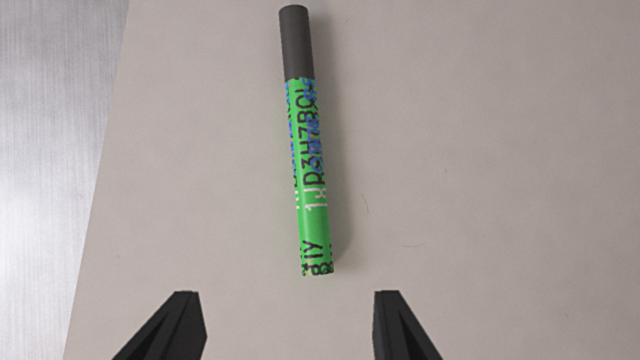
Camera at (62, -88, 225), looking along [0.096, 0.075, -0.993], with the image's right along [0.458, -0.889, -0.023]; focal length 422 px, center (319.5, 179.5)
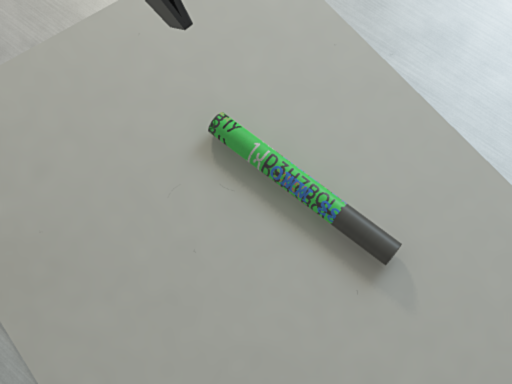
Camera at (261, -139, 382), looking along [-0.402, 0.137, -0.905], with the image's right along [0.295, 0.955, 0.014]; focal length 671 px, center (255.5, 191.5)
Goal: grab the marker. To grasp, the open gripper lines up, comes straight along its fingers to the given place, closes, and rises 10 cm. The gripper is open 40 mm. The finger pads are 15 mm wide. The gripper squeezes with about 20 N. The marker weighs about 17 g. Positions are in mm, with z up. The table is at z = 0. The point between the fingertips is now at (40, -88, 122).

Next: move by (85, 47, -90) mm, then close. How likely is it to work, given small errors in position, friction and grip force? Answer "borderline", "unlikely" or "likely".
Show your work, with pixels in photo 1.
Open fingertips: (260, 66) and (344, 65)
Their height above the table: 32 mm
Way in: clear.
Between the pads: nothing. They close 14 mm short of it.
Answer: unlikely
